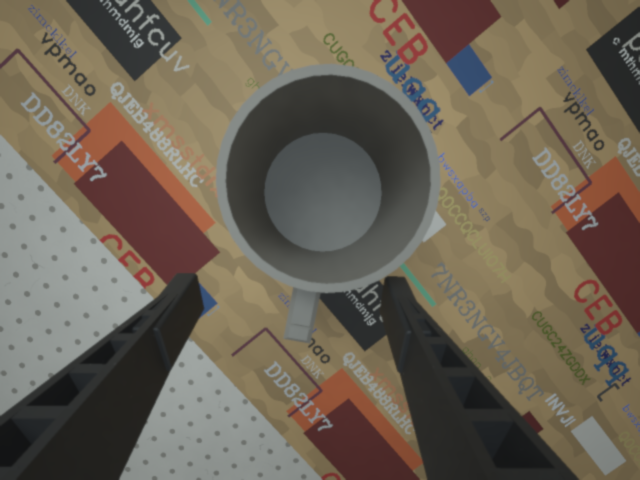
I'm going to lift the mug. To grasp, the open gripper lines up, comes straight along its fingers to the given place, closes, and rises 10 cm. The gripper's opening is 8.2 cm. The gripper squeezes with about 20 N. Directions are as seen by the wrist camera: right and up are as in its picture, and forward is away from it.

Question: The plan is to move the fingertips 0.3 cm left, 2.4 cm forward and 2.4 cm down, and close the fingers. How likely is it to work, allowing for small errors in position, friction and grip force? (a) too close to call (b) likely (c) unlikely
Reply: a

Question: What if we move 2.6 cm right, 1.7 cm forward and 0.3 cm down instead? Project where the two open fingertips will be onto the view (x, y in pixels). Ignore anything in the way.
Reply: [266, 292] and [424, 294]

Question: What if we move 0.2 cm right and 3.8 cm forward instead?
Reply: [231, 279] and [370, 281]

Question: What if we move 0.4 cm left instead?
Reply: [192, 291] and [373, 294]
